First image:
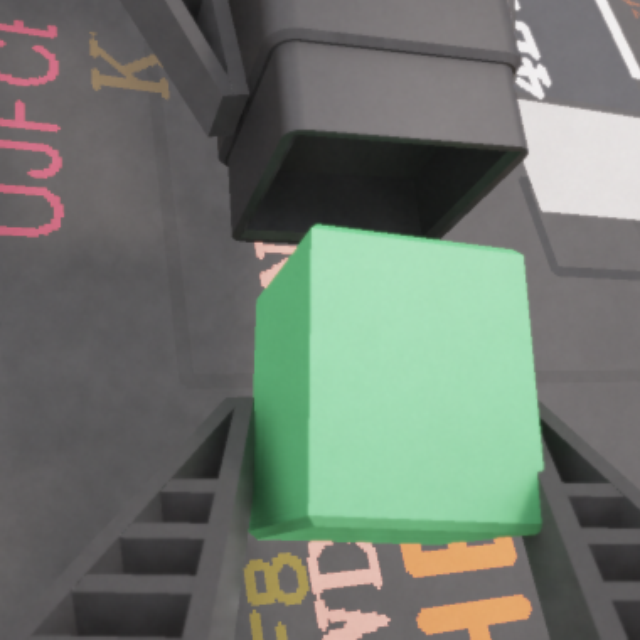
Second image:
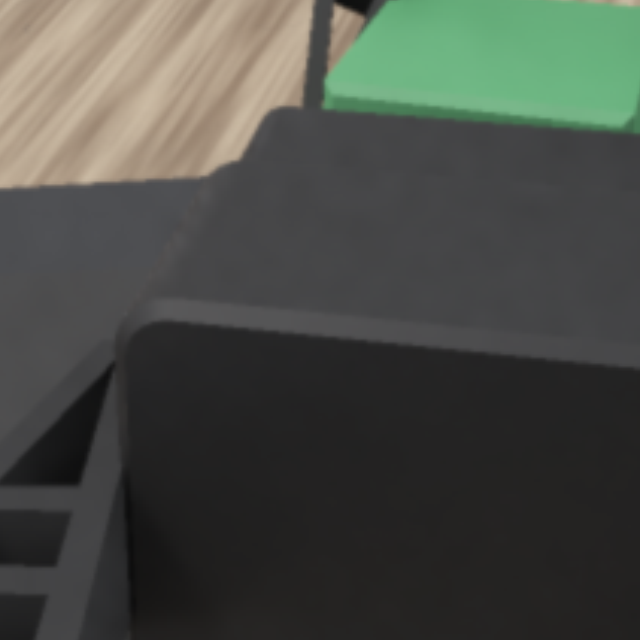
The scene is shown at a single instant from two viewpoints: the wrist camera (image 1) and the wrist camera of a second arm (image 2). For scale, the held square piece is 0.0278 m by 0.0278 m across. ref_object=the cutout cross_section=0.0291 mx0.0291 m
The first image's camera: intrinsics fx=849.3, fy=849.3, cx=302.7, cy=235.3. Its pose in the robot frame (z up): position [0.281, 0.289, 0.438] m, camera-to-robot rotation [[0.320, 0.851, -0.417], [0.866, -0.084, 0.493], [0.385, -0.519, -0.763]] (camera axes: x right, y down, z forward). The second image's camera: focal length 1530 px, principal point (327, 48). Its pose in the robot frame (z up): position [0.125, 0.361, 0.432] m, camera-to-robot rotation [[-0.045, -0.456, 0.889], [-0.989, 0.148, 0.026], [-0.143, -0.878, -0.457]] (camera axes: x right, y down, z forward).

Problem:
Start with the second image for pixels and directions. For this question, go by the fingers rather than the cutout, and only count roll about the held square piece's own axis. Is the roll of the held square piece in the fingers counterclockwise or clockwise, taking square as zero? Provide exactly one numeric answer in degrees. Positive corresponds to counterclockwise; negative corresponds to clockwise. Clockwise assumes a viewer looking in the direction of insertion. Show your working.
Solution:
Across its leading end, its midline runs from (329, 225) to (610, 261)
Square in the fingers, that would run from (337, 185) to (599, 302)
So it's rolled about 19° clockwise
Answer: -19

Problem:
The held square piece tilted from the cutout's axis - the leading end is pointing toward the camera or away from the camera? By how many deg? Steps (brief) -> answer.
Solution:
Leading end at (466, 243)
30 mm back along its center line: (515, 126)
If it were straight, that would be at (492, 114)
The difference has a component of 6.6 px away from the camera
At about 8.42 px/mm, that's 6.6 / 8.42 = 0.8 mm
Its rear end leans asin(0.8 / 30) = 2° that way, so its leading end points toward the camera
Answer: Toward, 2°

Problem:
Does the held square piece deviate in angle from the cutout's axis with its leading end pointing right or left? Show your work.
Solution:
Leading end at (466, 243)
30 mm back along its center line: (515, 126)
If it were straight, that would be at (492, 114)
The difference has a component of 25.2 px right
At about 9.25 px/mm, that's 25.2 / 9.25 = 2.7 mm
Its rear end leans asin(2.7 / 30) = 5° that way, so its leading end points left
Answer: Left

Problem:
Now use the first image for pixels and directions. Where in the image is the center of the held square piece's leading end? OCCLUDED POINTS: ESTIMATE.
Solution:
(379, 272)

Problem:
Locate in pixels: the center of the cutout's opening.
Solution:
(369, 198)

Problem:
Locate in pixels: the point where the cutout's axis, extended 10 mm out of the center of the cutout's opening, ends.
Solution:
(378, 263)

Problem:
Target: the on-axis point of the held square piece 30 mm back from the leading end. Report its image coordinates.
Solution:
(384, 501)

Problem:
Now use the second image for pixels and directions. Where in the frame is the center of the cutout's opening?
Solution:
(455, 304)

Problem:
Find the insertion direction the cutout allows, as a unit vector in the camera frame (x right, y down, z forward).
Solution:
[-0.18, 0.35, -0.92]

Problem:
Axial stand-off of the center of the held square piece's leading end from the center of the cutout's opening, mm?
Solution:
11.2 mm

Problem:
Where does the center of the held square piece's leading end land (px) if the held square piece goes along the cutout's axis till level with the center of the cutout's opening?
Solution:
(454, 305)

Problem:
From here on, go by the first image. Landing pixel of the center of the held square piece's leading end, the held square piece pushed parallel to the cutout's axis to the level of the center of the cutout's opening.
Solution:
(370, 198)
